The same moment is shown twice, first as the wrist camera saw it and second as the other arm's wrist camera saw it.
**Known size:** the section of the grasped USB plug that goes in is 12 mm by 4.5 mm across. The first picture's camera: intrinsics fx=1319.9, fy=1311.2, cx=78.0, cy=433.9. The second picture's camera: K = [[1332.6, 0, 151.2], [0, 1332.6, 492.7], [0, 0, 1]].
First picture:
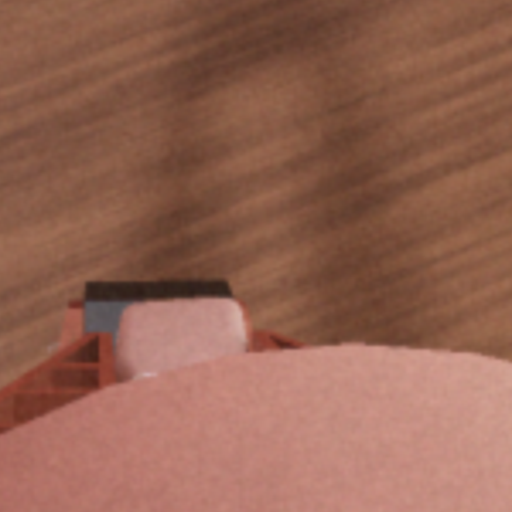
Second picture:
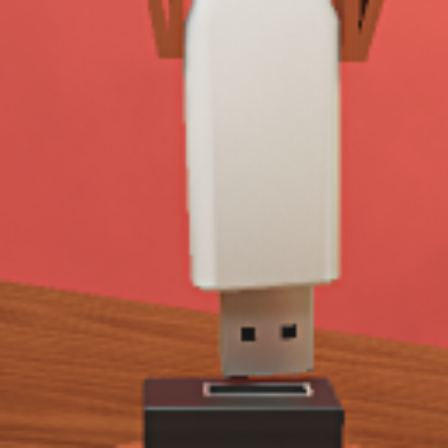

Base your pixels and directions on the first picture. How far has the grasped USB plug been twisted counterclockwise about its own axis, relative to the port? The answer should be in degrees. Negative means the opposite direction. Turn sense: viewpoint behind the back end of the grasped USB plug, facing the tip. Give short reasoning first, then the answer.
Across its tip, its midline runs from (145, 313) to (218, 309)
Matched to the port, that would run from (145, 310) to (218, 311)
So it's rolled about 4° counterclockwise
Final answer: 4
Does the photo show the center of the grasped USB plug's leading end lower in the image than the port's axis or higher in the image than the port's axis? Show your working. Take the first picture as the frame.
Tip at (182, 311), port at (172, 335)
Gap along the axis ≈ 1.3 mm
Pushed straight in, it lands at (181, 309)
Its miss has a component of 25.5 px up in the image
Scale that way ≈ 5.84 px/mm
Offset = 25.5 / 5.84 = 4.4 mm
Final answer: higher
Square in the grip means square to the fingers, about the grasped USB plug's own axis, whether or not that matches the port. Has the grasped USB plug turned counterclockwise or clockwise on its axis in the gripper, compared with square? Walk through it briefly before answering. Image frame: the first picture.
Across its tip, its midline runs from (145, 313) to (218, 309)
Square in the fingers, that would run from (145, 310) to (218, 311)
So it's rolled about 4° counterclockwise
Final answer: counterclockwise
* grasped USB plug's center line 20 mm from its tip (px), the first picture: (181, 340)
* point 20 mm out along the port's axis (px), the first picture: (177, 365)
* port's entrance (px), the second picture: (257, 389)
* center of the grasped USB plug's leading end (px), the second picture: (266, 371)
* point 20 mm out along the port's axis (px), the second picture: (261, 234)
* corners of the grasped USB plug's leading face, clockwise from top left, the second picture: (219, 369), (308, 363), (314, 372), (224, 378)
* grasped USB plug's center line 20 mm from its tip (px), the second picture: (263, 219)
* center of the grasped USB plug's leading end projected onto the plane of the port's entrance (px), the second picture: (266, 380)
